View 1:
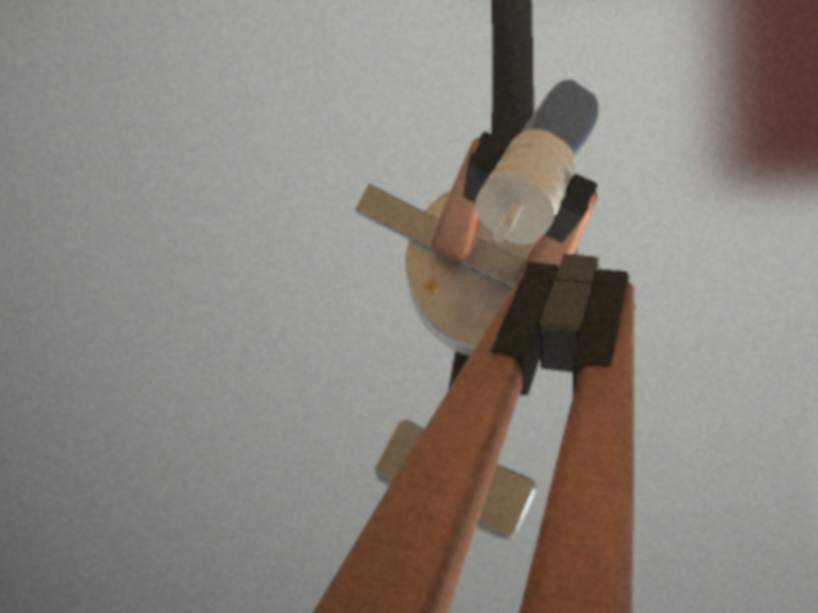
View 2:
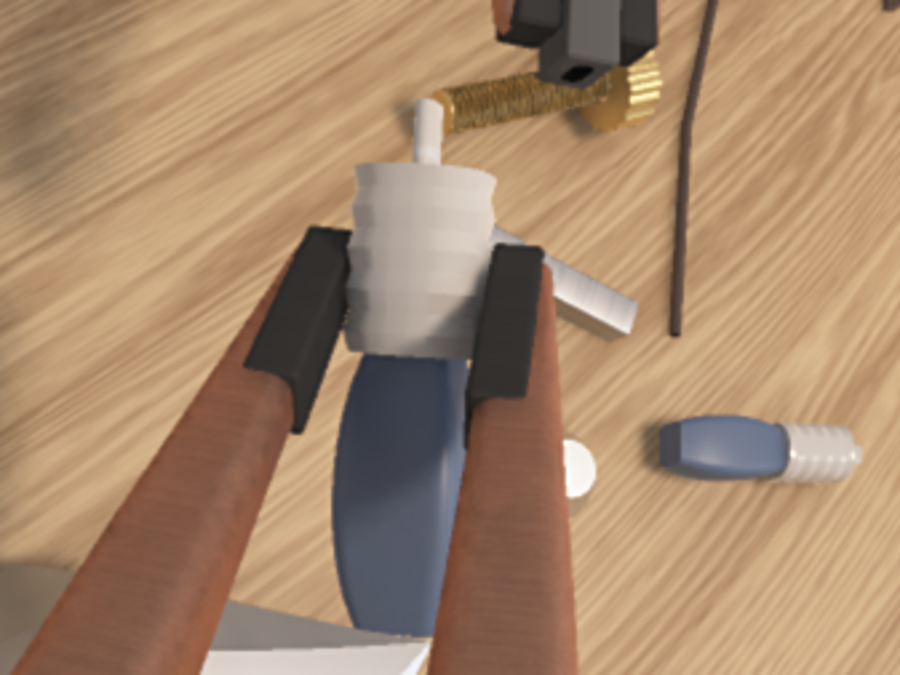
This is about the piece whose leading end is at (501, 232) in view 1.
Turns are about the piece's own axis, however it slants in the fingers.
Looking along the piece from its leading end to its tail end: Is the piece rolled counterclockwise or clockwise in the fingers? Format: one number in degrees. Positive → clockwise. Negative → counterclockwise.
9.2

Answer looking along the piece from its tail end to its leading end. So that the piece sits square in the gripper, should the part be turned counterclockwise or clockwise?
Clockwise
